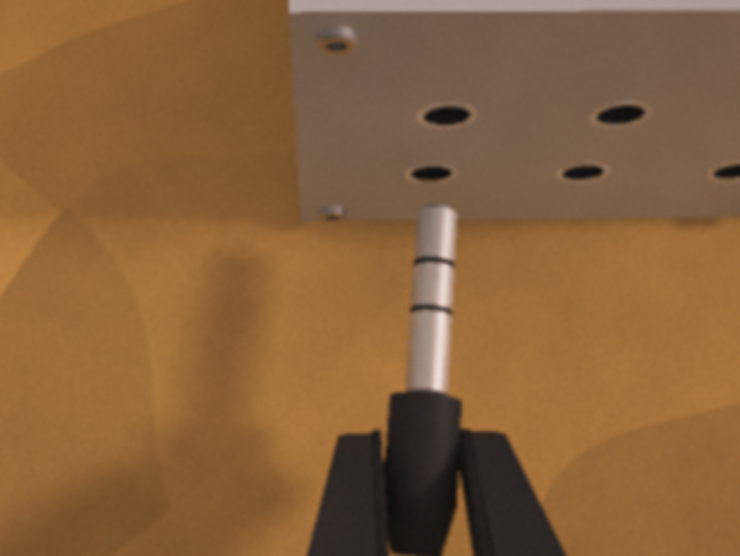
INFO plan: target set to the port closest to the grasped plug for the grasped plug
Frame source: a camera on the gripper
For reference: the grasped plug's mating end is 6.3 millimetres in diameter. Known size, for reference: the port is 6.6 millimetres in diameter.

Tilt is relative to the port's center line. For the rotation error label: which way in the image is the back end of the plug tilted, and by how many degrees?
Left, 6°
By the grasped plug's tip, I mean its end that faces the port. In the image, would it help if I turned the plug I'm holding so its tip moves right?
No
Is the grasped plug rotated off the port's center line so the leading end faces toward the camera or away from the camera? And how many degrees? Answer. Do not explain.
away, 2 deg
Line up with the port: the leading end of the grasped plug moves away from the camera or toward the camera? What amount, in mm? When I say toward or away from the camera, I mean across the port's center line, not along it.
toward, 1.1 mm
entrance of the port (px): (431, 173)
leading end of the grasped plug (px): (437, 208)
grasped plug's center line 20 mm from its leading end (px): (429, 332)
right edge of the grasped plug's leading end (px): (451, 209)
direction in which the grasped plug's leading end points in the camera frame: [0.10, -0.91, 0.39]
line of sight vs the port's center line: 69 deg
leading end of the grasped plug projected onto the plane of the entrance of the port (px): (435, 175)
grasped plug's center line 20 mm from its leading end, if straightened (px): (444, 333)
